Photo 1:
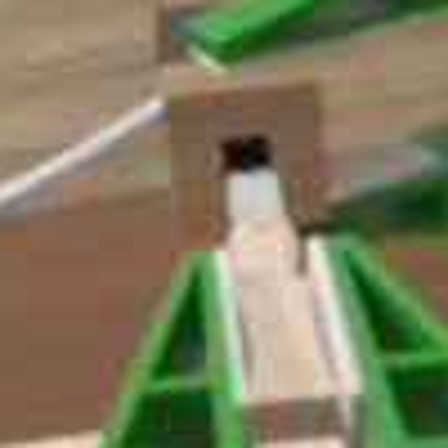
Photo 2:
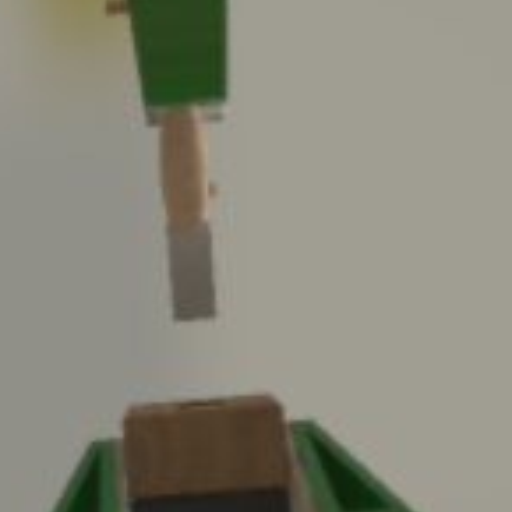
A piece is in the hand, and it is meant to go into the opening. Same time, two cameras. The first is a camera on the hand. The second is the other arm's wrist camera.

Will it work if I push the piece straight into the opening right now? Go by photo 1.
Yes. It's lined up and straight, so guide it straight in.
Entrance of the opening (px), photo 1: x=246, y=159
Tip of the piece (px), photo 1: x=252, y=193
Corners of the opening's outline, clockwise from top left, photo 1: x=219, y=139, x=269, y=133, x=272, y=179, x=223, y=184
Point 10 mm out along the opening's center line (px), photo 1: x=252, y=191
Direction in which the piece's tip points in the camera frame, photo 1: [-0.02, -0.49, 0.87]
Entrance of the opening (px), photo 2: x=201, y=404
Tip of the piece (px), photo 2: x=195, y=320
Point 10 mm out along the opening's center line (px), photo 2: x=195, y=325
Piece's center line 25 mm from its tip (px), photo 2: x=179, y=114
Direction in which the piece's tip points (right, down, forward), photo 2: [0.09, 0.98, 0.18]
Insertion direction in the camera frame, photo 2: [0.09, 0.98, 0.18]
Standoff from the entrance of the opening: 10.6 mm
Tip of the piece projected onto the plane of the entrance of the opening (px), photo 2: x=201, y=404
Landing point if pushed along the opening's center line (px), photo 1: x=246, y=159
